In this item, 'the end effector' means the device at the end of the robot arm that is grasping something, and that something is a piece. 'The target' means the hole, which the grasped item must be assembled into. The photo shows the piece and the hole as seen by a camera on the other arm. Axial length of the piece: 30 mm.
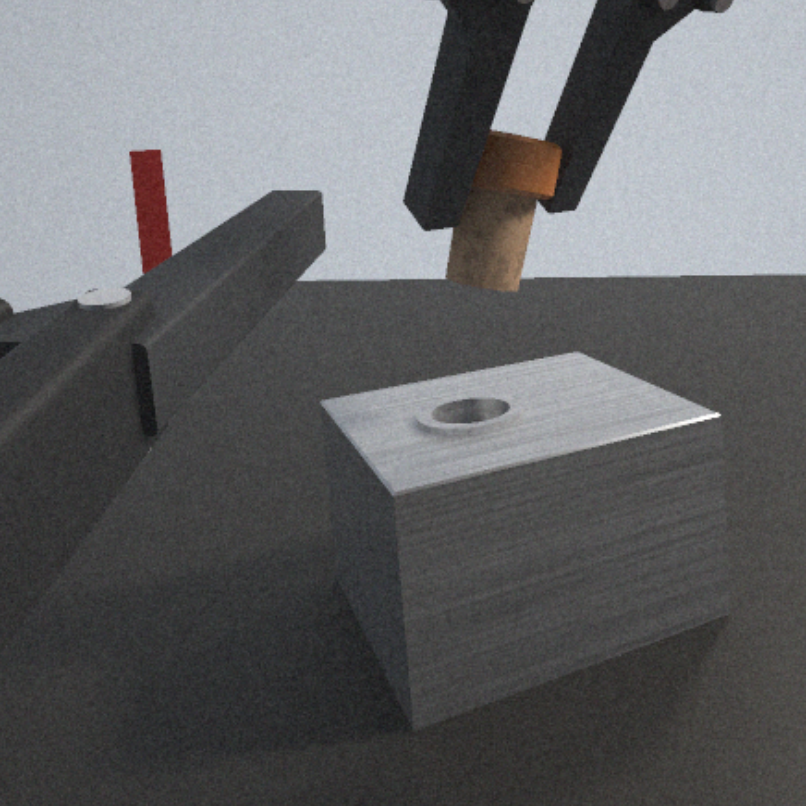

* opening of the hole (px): (470, 410)
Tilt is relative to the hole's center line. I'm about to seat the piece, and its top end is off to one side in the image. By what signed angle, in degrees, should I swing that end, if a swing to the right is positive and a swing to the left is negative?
-15°
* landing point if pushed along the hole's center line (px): (490, 403)
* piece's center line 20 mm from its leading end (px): (500, 186)
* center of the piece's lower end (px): (481, 283)
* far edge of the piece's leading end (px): (480, 279)
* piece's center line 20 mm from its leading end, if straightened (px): (474, 185)
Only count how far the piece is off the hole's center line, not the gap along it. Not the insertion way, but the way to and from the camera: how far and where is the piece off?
2.9 mm too far from the camera
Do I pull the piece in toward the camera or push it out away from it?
Pull it in toward the camera, 2.9 mm.
